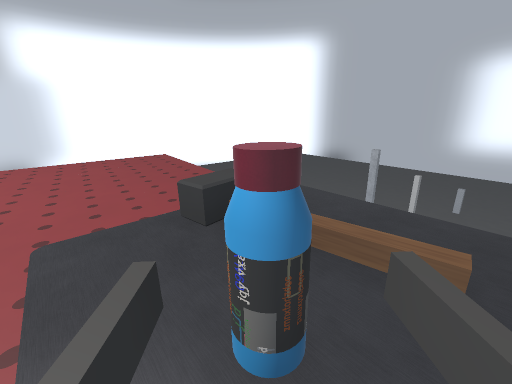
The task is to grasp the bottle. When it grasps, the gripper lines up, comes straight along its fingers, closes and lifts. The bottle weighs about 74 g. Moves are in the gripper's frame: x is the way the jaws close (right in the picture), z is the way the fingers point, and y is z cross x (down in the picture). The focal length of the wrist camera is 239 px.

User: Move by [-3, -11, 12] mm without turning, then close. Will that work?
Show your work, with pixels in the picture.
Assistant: Open fingertips: [159, 246] and [368, 239]
Their height above the table: 57 mm
Way in: clear.
The fingers overlap it by 22 mm from their tips.
Width at the pads: 37 mm
Once gripped, the pads press on it head-on.
Weight: about 74 g
Center of mass: [268, 265]
The pads can hold that.
Answer: Yes.

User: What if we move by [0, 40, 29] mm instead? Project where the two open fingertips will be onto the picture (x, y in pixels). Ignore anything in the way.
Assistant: [186, 306] and [350, 299]

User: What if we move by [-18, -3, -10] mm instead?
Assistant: [103, 295] and [354, 284]

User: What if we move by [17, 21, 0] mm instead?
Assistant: [205, 320] and [414, 310]

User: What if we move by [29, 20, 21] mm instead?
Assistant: [232, 286] and [410, 279]

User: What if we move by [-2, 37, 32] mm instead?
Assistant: [184, 298] and [345, 291]

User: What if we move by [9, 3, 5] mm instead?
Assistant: [186, 279] and [398, 270]

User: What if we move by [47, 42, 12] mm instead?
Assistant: [267, 330] and [446, 322]
